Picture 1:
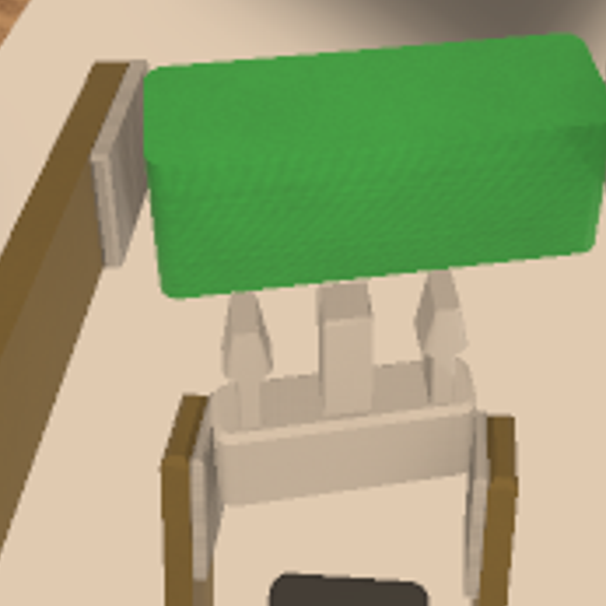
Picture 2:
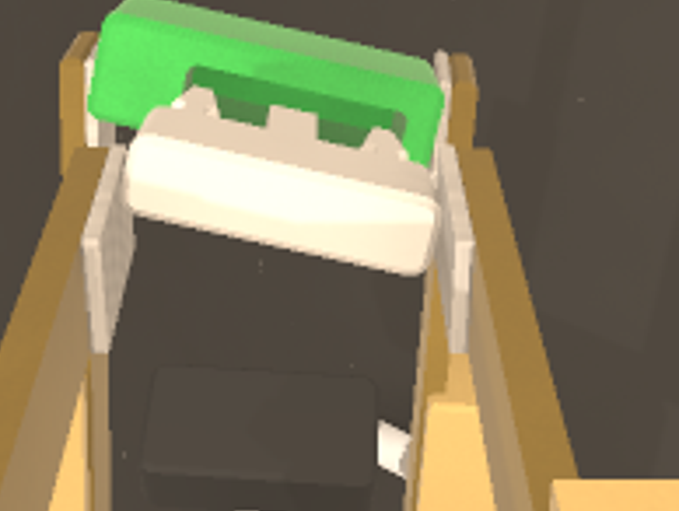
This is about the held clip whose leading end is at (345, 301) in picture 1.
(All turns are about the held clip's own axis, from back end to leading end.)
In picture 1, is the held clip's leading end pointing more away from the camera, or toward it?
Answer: toward
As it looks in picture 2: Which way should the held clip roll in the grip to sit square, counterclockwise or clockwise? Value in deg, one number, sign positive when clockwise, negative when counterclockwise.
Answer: -13
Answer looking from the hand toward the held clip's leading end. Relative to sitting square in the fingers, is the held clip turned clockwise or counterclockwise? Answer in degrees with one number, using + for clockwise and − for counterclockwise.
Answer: 13
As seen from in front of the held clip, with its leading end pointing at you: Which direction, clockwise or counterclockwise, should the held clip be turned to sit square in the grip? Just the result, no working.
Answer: clockwise
